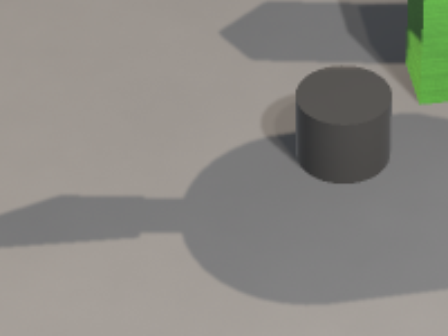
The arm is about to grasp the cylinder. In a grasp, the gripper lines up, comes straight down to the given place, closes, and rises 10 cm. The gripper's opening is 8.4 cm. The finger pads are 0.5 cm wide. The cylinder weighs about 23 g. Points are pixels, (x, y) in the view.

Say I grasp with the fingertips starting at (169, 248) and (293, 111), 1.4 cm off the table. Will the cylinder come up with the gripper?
No
